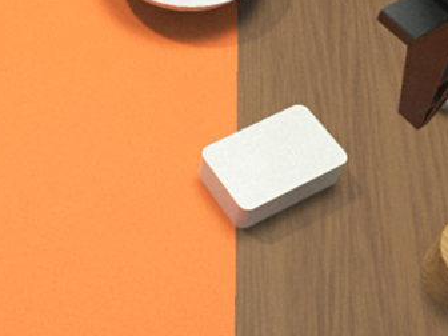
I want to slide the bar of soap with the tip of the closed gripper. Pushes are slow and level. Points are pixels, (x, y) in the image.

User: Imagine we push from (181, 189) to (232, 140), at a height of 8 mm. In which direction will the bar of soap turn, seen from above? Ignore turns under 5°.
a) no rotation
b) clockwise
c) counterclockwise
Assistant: b
